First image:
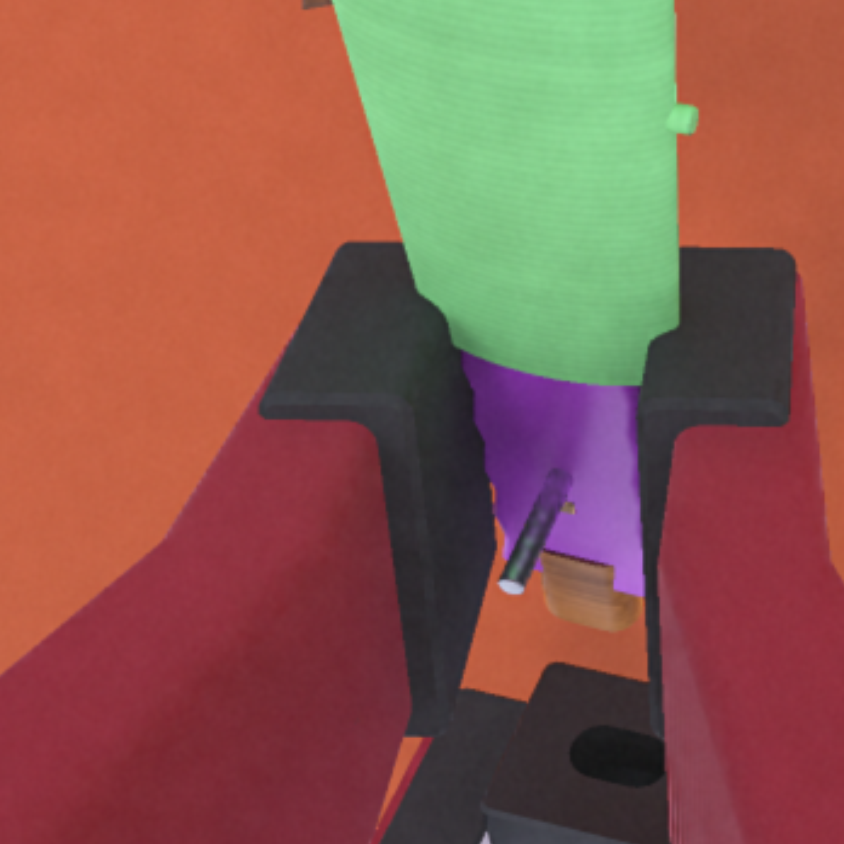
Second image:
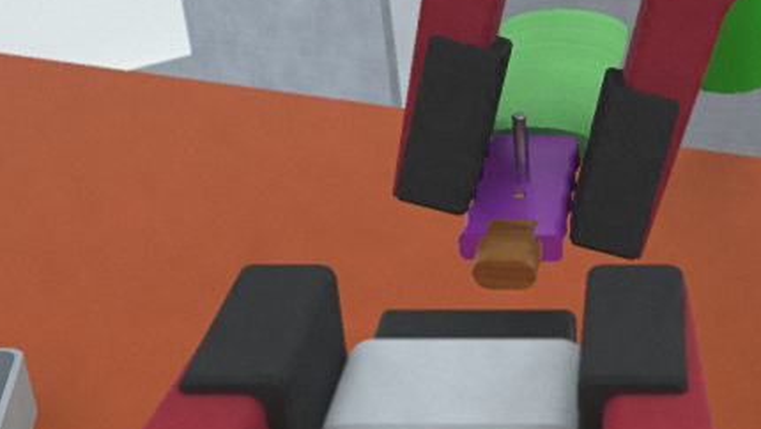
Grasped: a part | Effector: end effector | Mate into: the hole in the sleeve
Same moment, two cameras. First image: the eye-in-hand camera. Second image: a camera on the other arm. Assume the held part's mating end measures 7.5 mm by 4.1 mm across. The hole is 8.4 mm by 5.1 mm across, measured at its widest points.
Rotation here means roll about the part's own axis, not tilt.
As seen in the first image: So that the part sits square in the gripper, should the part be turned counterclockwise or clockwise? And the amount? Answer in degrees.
15 degrees counterclockwise

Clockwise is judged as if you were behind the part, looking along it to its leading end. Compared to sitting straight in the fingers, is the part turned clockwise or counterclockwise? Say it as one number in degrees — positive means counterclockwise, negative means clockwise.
-15

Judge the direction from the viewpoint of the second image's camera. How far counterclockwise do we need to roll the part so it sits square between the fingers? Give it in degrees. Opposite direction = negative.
-15

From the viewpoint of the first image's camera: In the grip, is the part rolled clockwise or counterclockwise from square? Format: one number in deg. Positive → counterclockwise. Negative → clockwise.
-15
